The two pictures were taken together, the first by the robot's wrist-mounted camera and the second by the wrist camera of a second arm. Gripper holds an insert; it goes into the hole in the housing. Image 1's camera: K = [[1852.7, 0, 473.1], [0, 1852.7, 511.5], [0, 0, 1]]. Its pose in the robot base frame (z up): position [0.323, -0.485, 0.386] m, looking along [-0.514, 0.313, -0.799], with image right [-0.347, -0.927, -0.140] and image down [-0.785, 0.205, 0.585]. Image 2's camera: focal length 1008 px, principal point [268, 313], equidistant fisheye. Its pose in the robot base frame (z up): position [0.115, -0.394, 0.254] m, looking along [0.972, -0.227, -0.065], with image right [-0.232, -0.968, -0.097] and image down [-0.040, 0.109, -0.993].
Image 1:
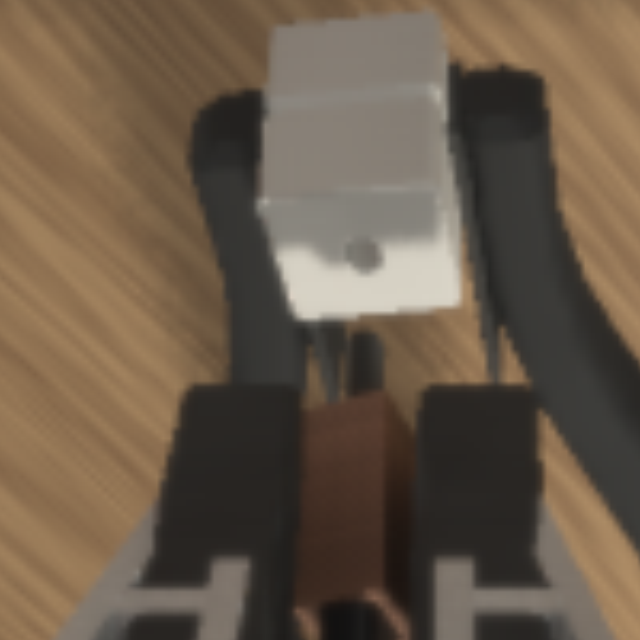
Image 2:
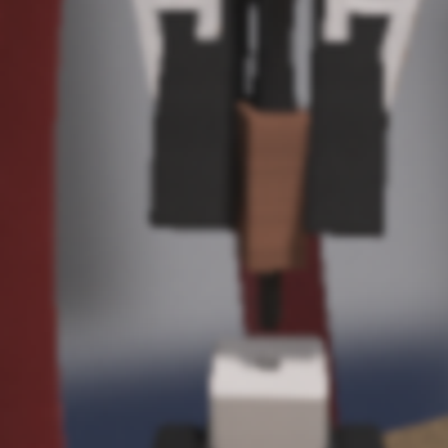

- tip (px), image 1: [366, 344]
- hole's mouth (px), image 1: [362, 257]
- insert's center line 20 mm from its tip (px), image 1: [361, 521]
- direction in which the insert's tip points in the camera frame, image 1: [-0.01, -0.81, 0.59]
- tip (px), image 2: [268, 325]
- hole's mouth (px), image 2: [268, 364]
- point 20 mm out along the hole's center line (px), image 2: [268, 235]
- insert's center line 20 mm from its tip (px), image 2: [271, 186]
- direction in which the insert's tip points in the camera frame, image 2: [-0.02, 0.92, 0.38]
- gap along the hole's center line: 8 mm
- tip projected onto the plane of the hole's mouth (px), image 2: [268, 374]
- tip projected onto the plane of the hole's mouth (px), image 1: [368, 278]
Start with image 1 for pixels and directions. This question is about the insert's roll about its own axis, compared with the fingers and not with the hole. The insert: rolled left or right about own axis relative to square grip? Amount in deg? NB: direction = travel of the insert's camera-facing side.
Can't tell exactly from this view: somewhere between 36° left and 14° right. A closer look or another angle would help.
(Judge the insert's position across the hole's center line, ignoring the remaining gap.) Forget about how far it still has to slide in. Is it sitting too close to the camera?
No
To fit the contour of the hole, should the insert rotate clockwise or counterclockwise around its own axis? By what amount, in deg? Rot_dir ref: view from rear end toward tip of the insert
Unclear from this view: somewhere between 47° clockwise and 3° counterclockwise. A closer look or another angle would help.
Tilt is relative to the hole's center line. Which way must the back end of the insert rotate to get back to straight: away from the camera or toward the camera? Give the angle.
Away from the camera, 3°
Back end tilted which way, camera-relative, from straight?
Toward the camera.
